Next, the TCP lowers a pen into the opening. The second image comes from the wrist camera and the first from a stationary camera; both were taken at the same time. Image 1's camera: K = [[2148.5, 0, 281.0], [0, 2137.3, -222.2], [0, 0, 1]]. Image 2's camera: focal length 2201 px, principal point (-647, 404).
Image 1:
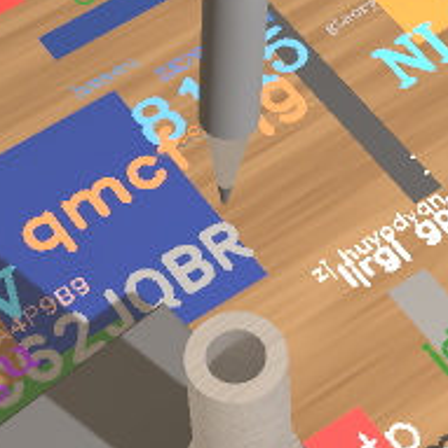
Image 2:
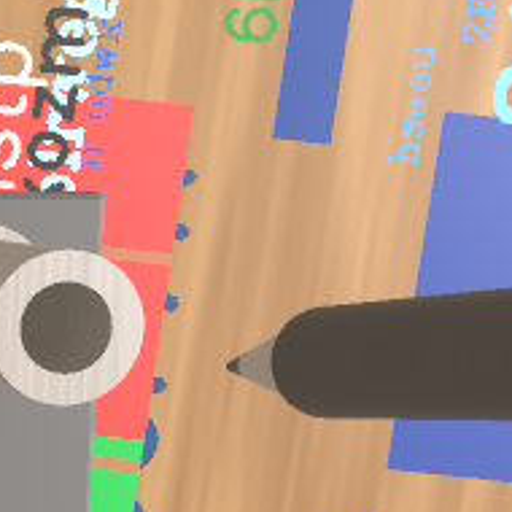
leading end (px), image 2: (231, 366)
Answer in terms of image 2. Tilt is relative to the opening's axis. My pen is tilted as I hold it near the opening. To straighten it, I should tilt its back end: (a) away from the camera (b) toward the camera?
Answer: a
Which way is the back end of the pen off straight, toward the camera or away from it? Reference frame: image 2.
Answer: Toward the camera, by 1.9°.
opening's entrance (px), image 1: (235, 356)
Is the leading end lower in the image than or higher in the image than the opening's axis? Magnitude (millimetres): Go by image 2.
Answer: 0 mm
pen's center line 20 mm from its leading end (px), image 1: (229, 113)
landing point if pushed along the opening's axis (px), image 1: (237, 357)
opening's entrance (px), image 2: (66, 327)
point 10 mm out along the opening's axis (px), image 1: (233, 323)
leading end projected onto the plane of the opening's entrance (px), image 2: (68, 327)
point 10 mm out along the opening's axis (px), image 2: (97, 335)
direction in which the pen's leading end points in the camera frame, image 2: [0.00, 0.00, 1.00]
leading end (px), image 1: (224, 202)
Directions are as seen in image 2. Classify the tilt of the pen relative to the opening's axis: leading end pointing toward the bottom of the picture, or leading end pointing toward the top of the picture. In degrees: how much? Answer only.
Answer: 6.2° down
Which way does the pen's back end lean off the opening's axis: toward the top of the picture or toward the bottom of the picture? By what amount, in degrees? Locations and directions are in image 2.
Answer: 6.2° up
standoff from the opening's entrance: 44 mm
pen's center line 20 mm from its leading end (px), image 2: (330, 362)
